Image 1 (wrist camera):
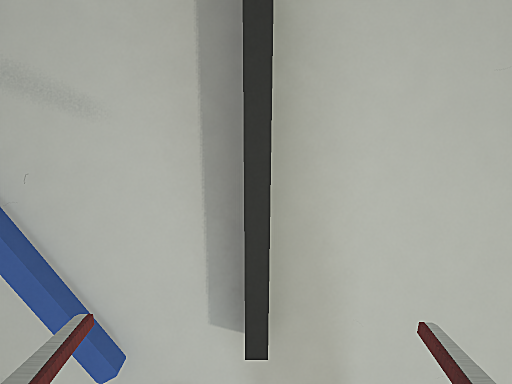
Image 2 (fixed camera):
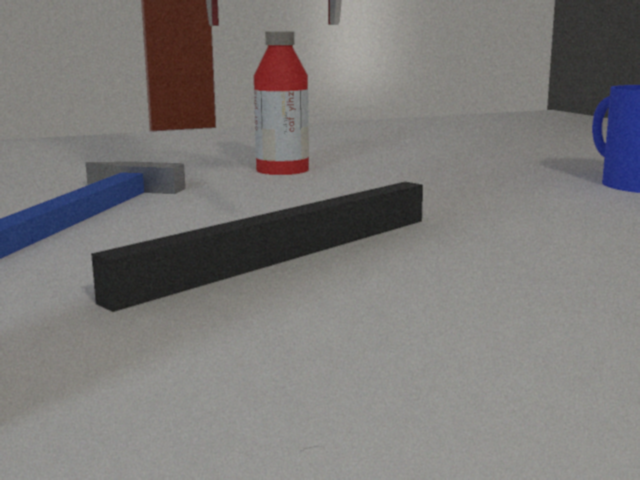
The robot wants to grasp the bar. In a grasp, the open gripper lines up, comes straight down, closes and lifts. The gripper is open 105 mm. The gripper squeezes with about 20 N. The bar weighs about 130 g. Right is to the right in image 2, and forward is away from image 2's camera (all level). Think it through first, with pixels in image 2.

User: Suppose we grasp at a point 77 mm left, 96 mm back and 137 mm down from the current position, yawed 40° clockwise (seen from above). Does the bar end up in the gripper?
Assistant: Open fingertips: [135, 263] and [100, 329]
Their height above the table: 11 mm
Way in: clear.
The fingers overlap it by 18 mm from their tips.
They meet a corner or a slope.
That's too steep for friction to hold.
Answer: No
